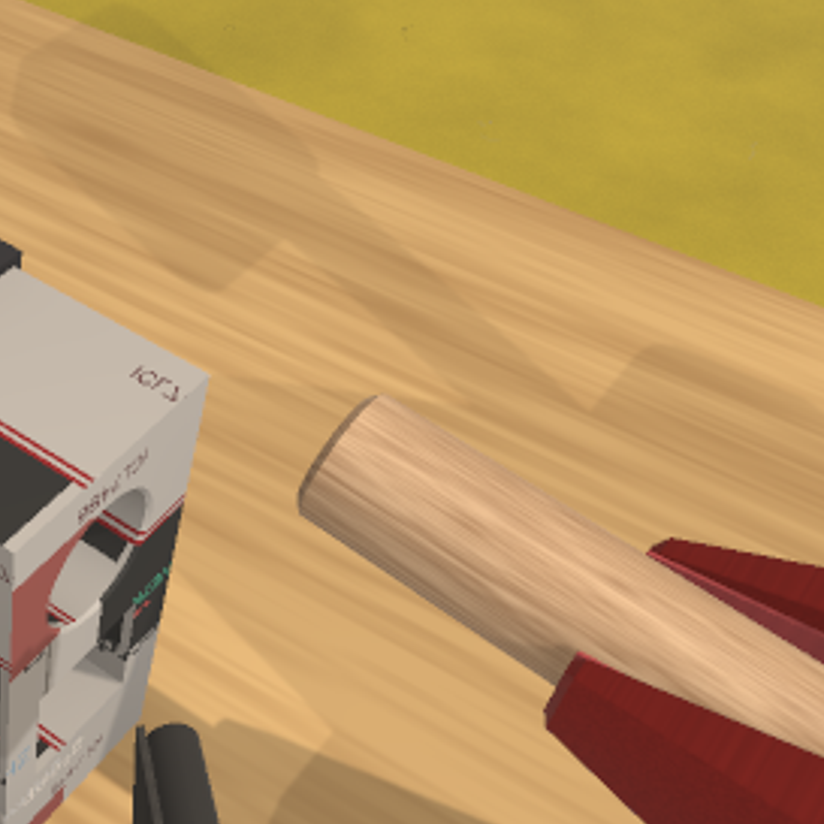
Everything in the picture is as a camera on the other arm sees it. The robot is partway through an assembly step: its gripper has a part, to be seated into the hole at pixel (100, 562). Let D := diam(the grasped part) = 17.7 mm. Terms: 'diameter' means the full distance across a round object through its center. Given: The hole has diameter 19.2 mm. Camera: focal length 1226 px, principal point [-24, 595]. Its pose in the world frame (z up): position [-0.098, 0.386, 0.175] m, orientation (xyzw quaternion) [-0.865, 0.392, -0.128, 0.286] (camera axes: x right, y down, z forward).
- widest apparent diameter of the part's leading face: 126 px
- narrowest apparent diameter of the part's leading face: 21 px
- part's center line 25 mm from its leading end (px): [513, 565]
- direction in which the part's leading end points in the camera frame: [-0.75, -0.58, 0.32]
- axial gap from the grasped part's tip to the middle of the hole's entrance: 12.2 mm
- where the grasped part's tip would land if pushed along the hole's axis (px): [251, 403]
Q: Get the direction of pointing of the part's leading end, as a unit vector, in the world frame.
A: [0.00, 1.00, 0.09]
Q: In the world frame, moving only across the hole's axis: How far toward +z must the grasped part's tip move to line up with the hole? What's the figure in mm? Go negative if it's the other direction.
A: -3.0
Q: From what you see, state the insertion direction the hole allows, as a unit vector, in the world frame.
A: [0.00, 1.00, 0.00]
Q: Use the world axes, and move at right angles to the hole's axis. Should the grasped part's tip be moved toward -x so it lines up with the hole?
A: yes
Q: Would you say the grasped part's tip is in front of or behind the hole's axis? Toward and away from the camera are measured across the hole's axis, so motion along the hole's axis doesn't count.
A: behind
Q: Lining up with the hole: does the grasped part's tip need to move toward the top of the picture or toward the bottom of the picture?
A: down
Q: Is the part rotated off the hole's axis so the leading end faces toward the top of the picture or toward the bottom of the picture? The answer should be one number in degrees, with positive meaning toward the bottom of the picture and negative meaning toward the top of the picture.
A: -3
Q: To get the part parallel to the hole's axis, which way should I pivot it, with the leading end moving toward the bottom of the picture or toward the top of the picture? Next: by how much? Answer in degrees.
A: down, 3°
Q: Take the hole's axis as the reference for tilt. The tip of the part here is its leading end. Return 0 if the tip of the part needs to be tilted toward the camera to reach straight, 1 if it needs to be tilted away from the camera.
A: 1
